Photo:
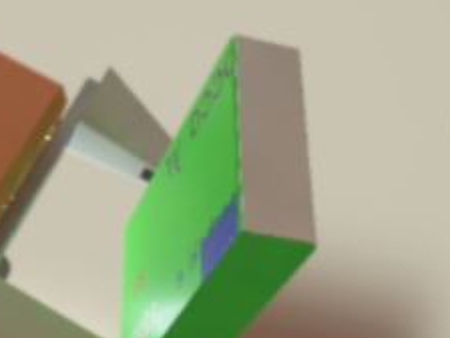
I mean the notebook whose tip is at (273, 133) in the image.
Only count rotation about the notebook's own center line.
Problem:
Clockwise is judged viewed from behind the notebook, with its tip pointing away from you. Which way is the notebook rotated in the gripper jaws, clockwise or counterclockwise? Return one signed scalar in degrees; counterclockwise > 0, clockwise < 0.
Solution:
-21

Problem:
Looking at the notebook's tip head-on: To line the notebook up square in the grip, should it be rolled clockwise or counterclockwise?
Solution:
clockwise
